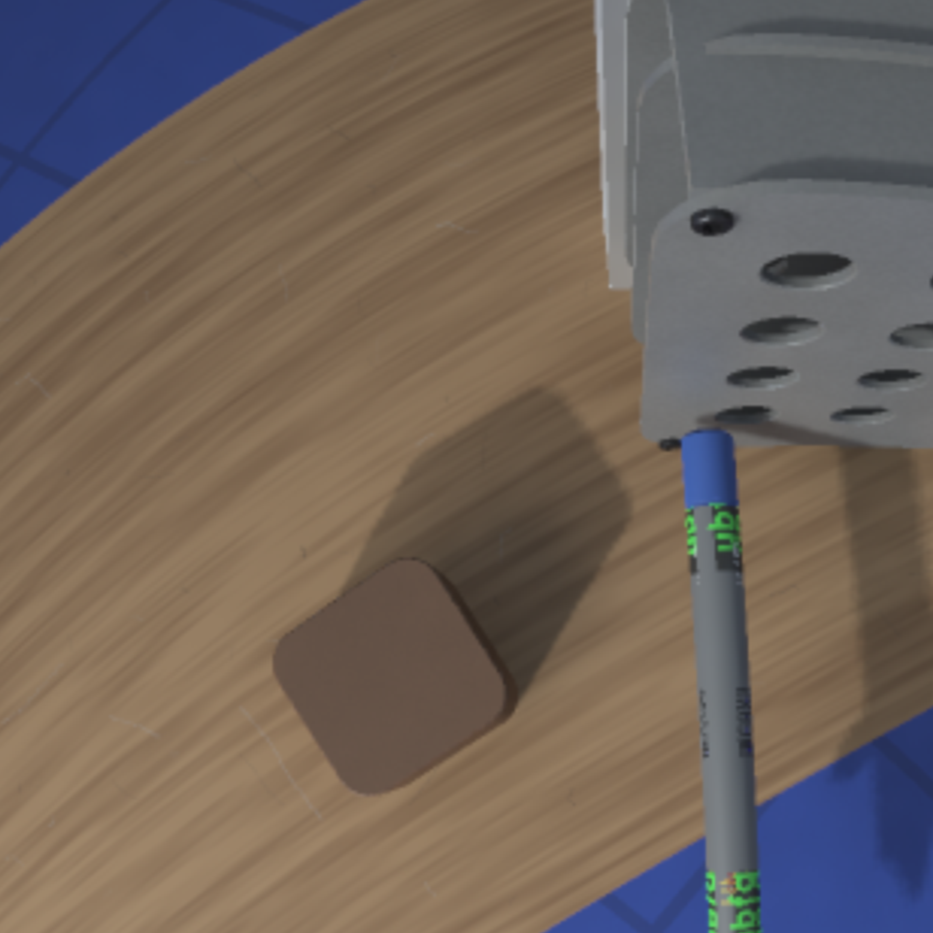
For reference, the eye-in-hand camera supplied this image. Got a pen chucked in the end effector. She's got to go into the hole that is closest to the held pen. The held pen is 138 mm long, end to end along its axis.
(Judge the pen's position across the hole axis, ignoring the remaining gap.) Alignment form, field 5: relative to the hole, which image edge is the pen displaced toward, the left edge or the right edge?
Left edge
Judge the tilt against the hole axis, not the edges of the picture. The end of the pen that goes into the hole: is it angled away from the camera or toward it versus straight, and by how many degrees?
Away from the camera, 2°
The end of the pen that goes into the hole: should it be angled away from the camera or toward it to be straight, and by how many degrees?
Toward the camera, 2°
